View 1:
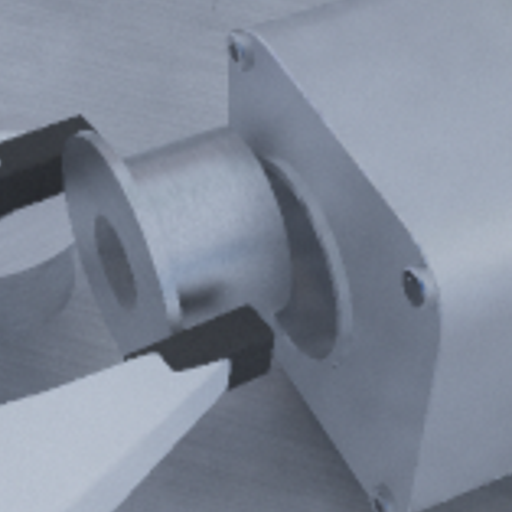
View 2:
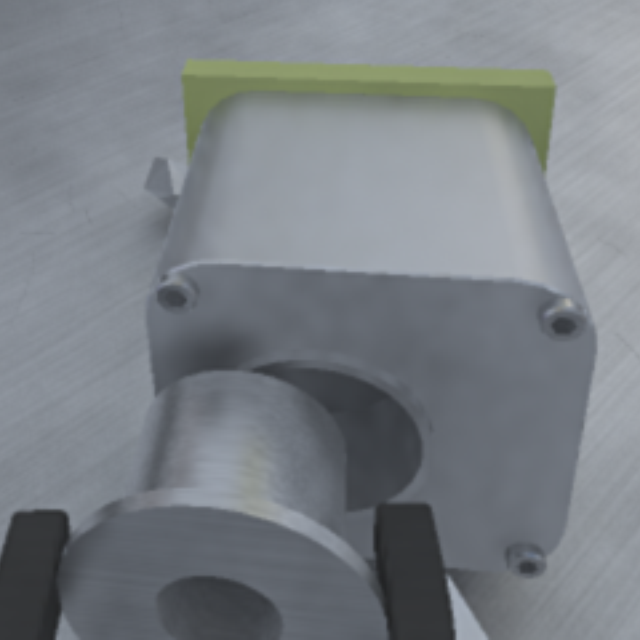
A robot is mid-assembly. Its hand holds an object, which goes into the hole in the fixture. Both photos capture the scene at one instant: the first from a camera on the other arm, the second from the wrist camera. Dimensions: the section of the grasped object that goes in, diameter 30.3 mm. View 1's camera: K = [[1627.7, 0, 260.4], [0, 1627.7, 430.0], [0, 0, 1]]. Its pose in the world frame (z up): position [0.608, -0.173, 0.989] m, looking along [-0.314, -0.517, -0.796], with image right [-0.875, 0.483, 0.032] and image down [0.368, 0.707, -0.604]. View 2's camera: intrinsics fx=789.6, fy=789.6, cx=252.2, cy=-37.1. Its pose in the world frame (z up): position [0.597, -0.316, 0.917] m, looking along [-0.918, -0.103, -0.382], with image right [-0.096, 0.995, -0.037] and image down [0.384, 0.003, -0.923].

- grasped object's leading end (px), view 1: [246, 219]
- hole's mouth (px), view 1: [288, 264]
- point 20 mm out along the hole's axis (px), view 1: [170, 307]
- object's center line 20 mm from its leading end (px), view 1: [129, 259]
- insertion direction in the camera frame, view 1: [0.89, -0.35, 0.30]
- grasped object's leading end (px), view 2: [243, 445]
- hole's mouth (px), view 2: [316, 444]
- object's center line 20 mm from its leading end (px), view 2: [221, 596]
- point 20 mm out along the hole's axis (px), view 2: [308, 594]
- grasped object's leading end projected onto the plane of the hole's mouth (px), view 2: [244, 434]
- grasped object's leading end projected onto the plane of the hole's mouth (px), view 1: [256, 216]

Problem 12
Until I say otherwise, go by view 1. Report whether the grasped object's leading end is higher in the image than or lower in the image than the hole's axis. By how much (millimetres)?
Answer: higher, 8.8 mm

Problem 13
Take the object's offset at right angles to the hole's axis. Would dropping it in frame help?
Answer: Yes
